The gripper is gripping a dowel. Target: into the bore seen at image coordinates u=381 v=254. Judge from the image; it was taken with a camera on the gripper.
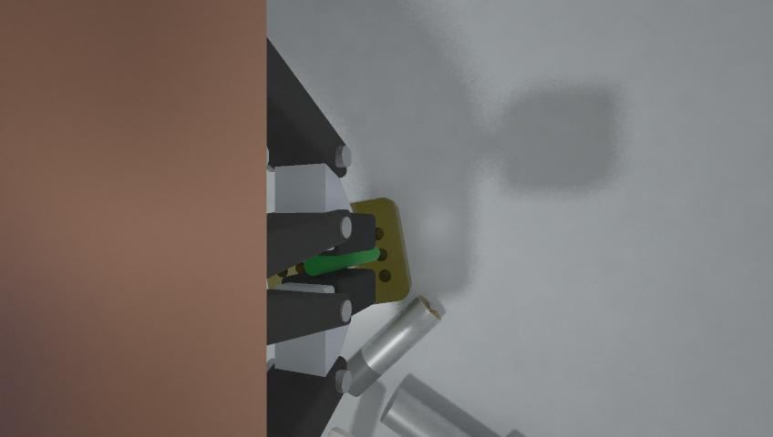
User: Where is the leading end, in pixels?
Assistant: (375, 252)
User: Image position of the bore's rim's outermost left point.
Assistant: (374, 254)
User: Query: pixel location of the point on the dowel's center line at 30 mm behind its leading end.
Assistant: (331, 261)
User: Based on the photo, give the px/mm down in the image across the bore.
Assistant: 2.4
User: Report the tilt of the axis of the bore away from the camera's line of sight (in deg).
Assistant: 11 deg
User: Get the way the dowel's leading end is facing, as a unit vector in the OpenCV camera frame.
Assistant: [0.35, 0.00, 0.94]
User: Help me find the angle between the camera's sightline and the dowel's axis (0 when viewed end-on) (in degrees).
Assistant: 23 deg
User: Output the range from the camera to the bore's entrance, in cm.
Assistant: 15.0 cm
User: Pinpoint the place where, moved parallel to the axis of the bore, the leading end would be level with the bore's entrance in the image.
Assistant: (388, 247)
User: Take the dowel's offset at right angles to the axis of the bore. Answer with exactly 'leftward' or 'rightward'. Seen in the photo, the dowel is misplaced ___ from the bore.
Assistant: rightward
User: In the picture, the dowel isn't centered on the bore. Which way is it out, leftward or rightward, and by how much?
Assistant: Rightward, 3.0 mm
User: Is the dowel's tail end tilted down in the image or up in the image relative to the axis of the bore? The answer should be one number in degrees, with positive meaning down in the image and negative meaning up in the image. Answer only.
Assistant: 0
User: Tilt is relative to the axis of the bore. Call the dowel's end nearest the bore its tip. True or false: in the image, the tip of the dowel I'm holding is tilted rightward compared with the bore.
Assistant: True
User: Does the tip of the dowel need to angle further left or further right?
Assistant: Further left
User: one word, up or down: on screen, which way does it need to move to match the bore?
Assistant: down
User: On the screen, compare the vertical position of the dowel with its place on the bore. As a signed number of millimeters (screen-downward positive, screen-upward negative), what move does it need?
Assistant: +3.3 mm
